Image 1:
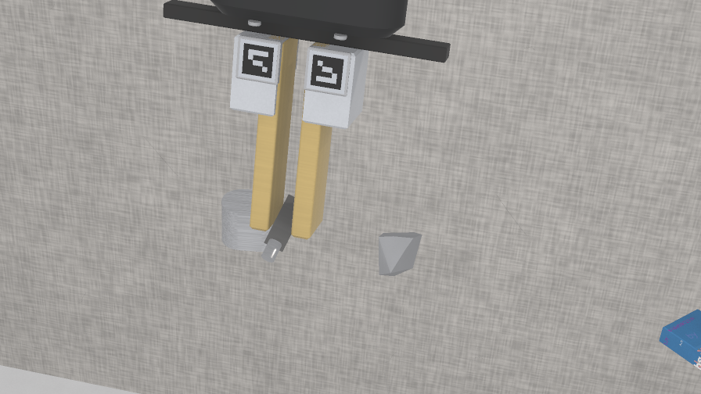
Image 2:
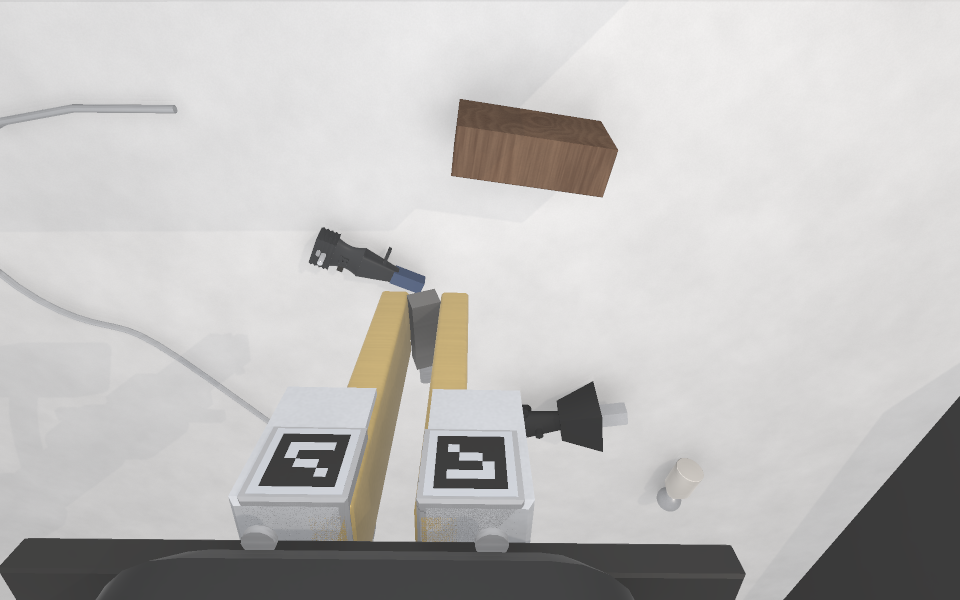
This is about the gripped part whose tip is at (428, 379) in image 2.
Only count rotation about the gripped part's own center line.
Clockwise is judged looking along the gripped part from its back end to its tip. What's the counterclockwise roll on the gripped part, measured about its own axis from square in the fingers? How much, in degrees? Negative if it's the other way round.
21

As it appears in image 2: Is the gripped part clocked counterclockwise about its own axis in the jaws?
Yes

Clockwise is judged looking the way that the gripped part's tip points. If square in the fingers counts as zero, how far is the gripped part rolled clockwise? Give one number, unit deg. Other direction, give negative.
-21

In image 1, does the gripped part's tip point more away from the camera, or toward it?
Toward
